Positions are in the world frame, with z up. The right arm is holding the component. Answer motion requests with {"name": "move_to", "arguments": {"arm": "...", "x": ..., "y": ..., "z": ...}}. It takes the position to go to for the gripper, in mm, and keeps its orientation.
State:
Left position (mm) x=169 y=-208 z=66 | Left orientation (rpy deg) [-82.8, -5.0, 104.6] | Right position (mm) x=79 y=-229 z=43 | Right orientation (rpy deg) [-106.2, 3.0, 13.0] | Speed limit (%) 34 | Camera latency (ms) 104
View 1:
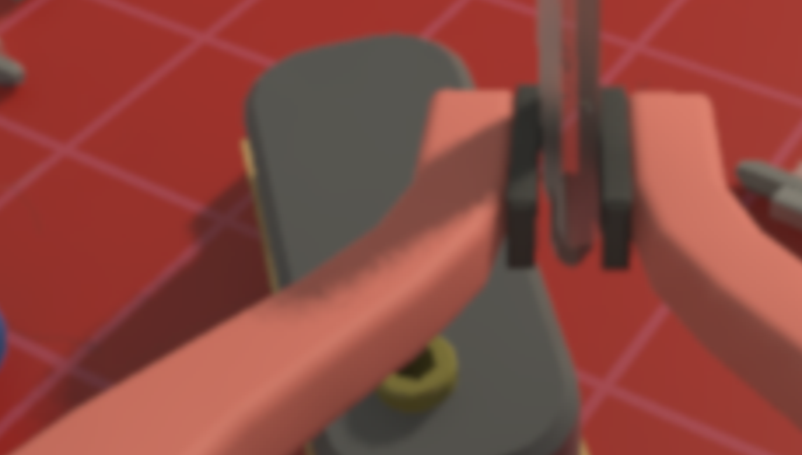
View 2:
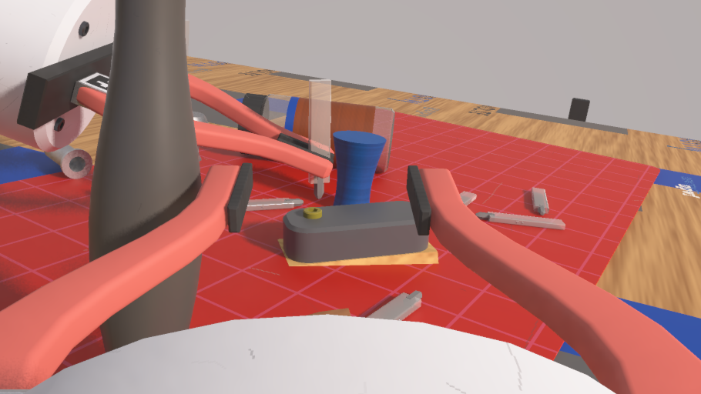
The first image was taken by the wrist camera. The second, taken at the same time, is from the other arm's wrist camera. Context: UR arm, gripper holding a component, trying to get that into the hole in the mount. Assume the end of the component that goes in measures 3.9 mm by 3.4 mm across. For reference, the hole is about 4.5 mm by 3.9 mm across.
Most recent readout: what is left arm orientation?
[-82.8, -5.0, 104.6]
